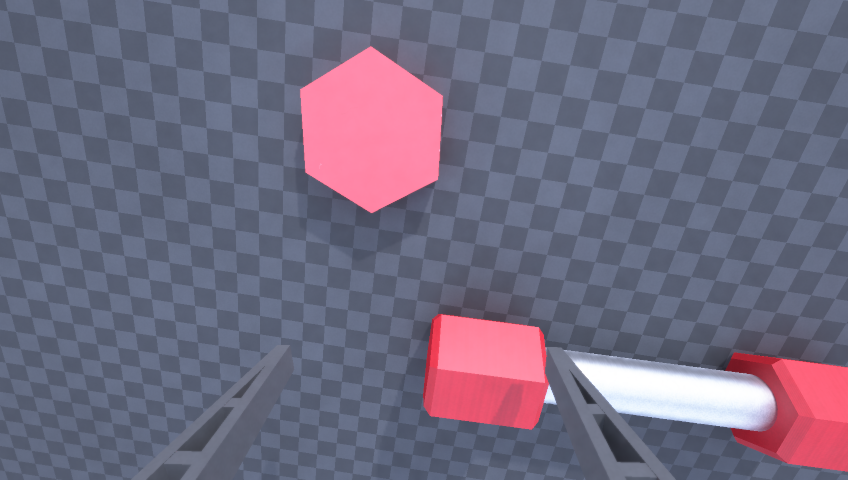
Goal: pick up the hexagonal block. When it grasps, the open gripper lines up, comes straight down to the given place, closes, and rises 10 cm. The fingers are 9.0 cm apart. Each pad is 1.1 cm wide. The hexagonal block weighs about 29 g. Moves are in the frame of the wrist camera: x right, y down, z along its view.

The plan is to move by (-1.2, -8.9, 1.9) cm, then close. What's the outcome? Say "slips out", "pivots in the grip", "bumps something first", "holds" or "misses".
holds

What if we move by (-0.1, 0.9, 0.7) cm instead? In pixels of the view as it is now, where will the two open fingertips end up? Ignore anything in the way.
(296, 373) and (536, 376)

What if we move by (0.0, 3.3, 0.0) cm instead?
(292, 449) and (545, 456)

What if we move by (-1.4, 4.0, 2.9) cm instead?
(284, 426) and (489, 431)

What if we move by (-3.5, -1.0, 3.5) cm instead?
(244, 309) and (440, 310)

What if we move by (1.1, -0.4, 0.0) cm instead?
(323, 347) and (578, 349)

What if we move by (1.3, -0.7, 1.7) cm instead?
(339, 327) and (563, 328)

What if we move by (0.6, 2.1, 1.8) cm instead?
(322, 393) and (544, 397)
